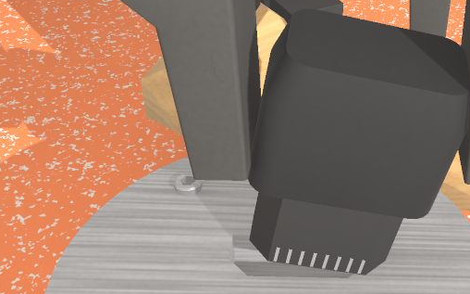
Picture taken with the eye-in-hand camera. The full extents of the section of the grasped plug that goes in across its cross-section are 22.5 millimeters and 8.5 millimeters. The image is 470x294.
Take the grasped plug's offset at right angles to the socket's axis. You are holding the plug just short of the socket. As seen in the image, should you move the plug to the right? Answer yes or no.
No

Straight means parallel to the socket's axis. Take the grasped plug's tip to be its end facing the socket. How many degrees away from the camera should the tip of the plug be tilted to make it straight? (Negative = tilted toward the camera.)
-7°

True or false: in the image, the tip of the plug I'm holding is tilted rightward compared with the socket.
False
